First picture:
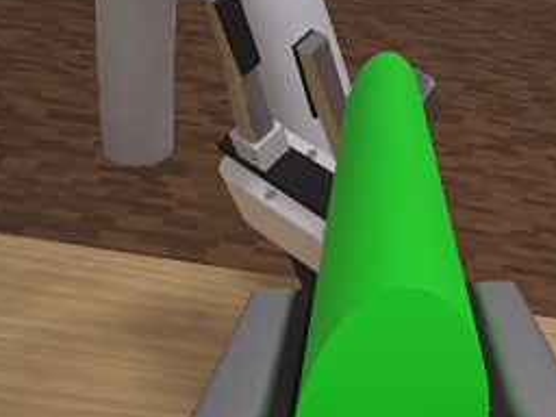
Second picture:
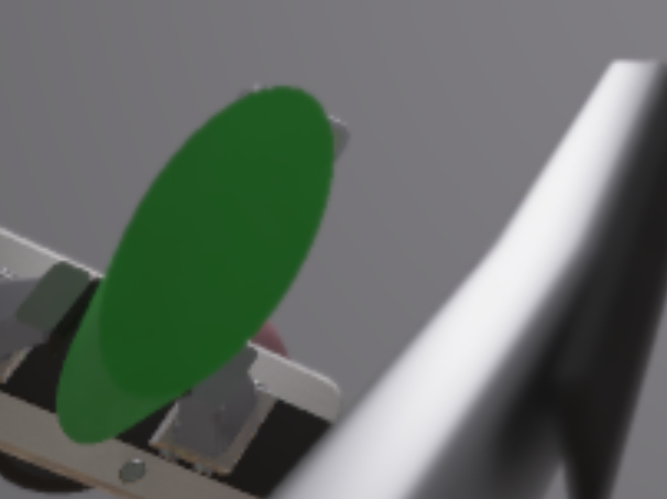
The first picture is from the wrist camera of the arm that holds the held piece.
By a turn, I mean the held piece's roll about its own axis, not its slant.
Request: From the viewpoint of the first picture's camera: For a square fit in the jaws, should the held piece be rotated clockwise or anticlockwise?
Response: Anticlockwise

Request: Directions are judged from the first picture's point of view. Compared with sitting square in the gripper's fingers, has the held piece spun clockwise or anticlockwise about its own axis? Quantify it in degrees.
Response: Clockwise, 9°

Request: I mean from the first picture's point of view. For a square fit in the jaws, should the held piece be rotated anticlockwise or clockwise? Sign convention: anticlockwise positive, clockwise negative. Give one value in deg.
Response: 9

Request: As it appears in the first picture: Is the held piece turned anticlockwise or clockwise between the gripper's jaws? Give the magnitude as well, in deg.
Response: Clockwise, 9°
